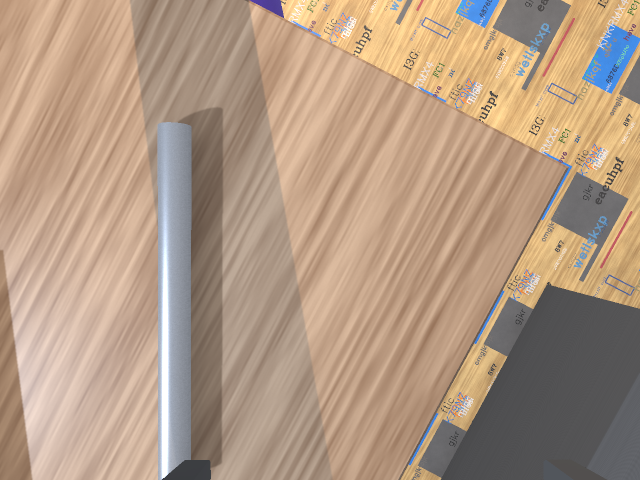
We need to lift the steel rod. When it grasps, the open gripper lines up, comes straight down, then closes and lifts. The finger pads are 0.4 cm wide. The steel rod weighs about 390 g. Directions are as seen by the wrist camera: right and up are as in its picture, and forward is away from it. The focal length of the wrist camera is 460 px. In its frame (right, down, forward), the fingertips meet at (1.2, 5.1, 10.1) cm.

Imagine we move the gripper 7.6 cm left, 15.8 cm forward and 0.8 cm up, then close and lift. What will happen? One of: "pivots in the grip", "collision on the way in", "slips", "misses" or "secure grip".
secure grip

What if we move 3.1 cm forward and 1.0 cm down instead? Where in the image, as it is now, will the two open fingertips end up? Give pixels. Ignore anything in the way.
(236, 452) and (490, 451)

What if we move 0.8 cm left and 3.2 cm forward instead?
(209, 415) and (463, 414)
